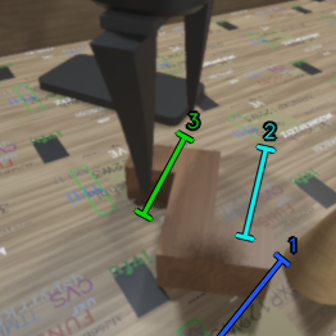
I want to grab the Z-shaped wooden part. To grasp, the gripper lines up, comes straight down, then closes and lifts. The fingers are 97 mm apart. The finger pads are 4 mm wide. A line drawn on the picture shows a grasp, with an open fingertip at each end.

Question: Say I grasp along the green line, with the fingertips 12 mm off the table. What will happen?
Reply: It's held firmly, and lifts cleanly.
